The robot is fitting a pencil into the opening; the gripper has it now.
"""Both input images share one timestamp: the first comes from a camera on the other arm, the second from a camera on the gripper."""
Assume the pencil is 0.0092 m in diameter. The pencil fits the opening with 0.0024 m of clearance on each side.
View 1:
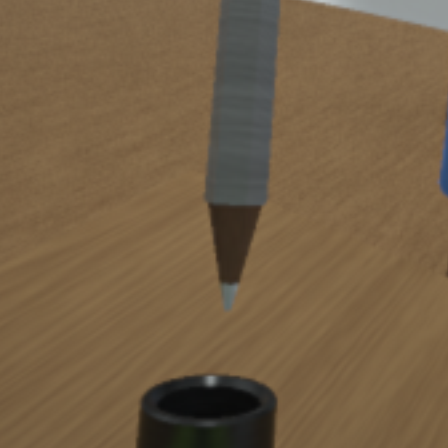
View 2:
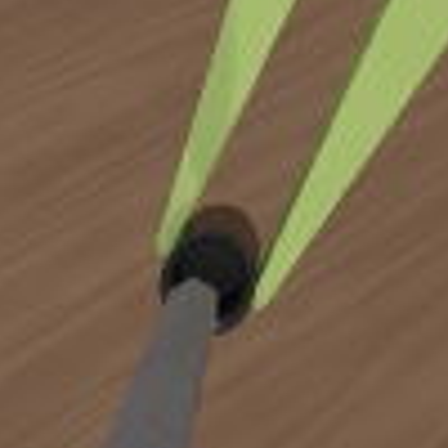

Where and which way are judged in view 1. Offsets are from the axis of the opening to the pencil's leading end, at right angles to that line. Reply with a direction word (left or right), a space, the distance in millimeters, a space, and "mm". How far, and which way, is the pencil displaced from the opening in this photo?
right 1.5 mm
